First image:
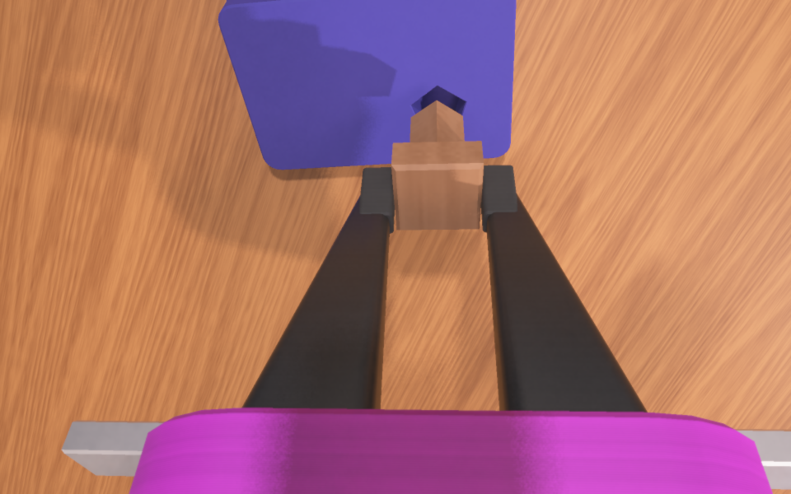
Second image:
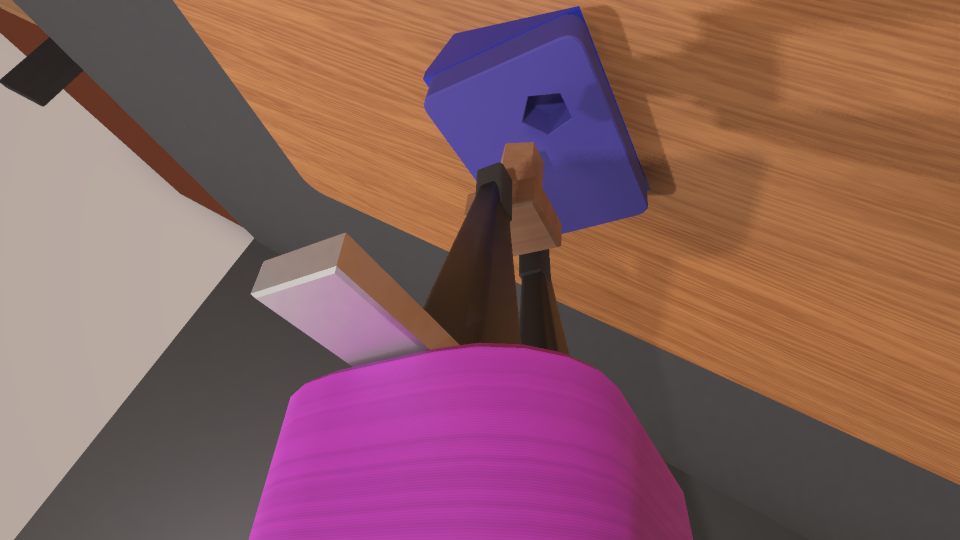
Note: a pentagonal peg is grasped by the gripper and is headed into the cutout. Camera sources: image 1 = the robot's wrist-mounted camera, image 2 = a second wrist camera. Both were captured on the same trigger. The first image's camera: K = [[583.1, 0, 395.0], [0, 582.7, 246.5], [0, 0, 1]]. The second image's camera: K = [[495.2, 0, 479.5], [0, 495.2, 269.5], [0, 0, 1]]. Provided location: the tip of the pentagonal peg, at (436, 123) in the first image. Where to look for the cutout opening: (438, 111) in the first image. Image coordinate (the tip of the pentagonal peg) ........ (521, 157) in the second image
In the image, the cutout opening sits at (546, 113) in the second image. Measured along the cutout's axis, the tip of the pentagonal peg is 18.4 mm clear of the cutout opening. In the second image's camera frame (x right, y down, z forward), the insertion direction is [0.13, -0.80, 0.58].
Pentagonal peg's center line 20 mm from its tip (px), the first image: (437, 168)
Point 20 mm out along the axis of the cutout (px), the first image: (438, 150)
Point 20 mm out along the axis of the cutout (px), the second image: (543, 153)
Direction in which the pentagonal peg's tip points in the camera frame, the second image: [0.12, -0.80, 0.59]
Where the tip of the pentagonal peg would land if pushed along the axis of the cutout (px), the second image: (525, 121)
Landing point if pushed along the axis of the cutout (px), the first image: (436, 89)
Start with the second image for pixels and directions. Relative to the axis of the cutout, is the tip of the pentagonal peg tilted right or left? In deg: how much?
0°
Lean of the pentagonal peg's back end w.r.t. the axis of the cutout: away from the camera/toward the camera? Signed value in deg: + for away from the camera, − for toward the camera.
0
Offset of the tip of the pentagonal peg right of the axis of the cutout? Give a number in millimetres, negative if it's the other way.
-6.8
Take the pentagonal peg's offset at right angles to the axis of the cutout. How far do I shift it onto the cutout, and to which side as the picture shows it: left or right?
6.8 mm to the right
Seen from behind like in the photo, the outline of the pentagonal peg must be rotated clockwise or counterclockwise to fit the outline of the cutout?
counterclockwise
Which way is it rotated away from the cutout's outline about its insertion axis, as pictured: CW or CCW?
CW
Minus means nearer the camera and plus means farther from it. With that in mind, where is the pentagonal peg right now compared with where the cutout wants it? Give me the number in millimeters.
+3.9 mm
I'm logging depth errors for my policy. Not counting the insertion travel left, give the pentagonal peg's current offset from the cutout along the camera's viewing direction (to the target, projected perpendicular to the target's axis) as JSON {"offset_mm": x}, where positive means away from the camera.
{"offset_mm": 3.9}
